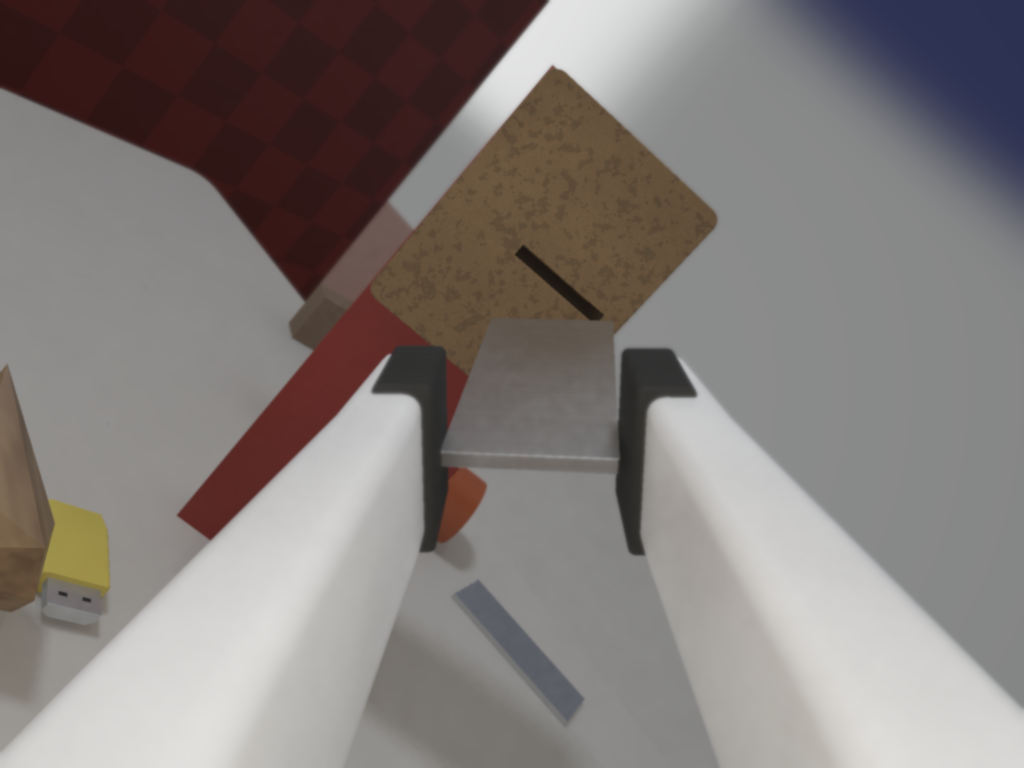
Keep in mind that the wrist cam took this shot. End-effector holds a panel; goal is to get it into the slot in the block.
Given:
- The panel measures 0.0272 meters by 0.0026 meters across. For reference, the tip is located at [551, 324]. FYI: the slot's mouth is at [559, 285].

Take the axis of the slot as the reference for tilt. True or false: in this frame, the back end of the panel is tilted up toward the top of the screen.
False
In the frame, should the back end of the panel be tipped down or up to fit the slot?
up
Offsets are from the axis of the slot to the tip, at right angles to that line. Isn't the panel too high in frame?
No
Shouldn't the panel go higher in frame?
Yes
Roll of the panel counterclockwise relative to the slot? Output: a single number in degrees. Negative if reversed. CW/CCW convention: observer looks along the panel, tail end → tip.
41
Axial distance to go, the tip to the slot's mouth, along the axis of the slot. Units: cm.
Unclear when looking along the axis: probably 2.40 to 4.80 cm. A side view would help.
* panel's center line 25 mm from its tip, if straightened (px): [554, 354]
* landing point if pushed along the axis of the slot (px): [549, 294]
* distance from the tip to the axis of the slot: 0.37 cm
